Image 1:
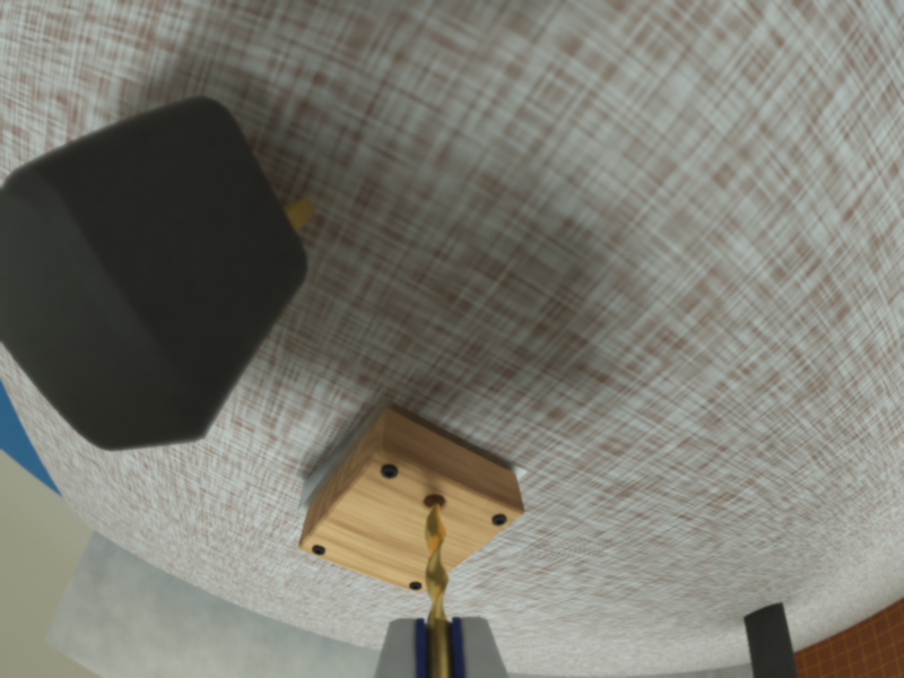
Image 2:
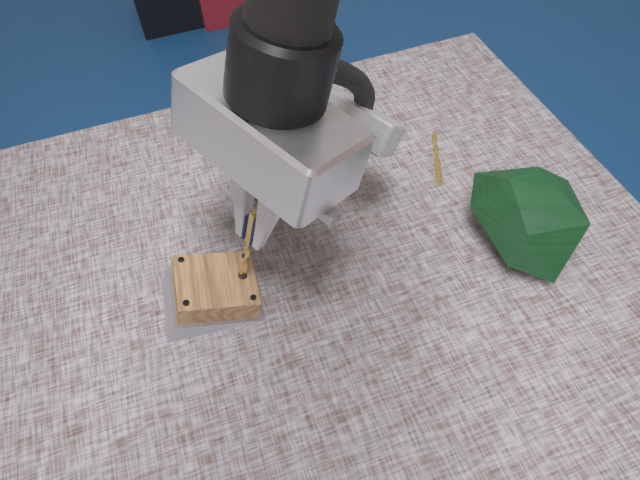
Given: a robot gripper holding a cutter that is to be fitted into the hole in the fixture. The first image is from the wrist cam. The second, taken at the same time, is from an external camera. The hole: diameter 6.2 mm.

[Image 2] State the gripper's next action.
It's lined up and straight, so push it straight in.
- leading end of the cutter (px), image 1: (434, 509)
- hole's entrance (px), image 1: (434, 502)
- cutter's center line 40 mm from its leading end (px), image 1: (439, 646)
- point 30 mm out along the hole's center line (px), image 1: (437, 597)
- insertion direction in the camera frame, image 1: [-0.05, -0.45, 0.89]
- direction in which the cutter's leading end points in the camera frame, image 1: [-0.05, -0.45, 0.89]
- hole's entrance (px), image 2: (242, 275)
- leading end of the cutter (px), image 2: (243, 272)
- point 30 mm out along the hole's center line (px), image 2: (247, 247)
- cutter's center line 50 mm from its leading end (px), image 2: (251, 224)
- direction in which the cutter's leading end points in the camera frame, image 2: [-0.20, 0.65, 0.73]
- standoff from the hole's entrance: 2.7 mm
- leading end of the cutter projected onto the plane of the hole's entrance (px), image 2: (242, 275)
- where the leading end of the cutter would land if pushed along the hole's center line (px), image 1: (434, 502)
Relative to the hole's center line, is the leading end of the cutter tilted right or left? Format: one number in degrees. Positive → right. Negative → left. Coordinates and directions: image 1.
0
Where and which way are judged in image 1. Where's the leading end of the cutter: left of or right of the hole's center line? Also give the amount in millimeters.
0.0 mm
